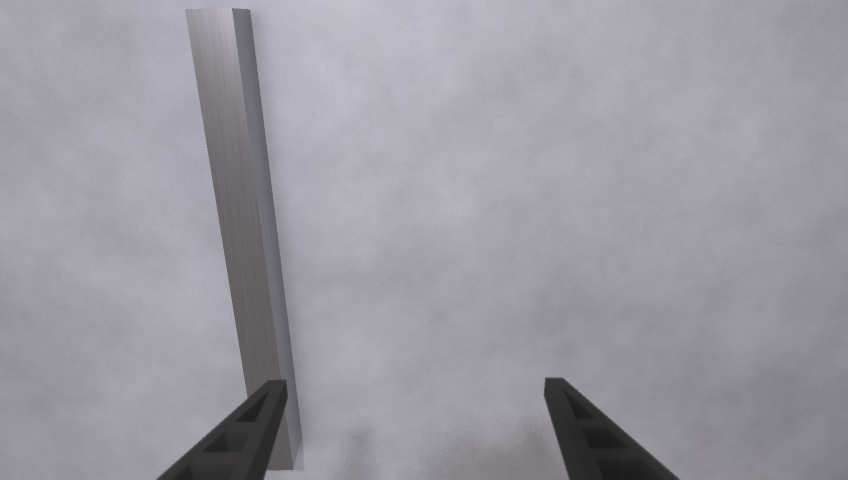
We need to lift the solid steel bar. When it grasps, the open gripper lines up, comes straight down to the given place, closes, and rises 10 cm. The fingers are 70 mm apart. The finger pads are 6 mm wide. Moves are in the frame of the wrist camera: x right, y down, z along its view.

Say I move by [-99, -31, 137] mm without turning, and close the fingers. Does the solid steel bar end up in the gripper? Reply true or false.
true
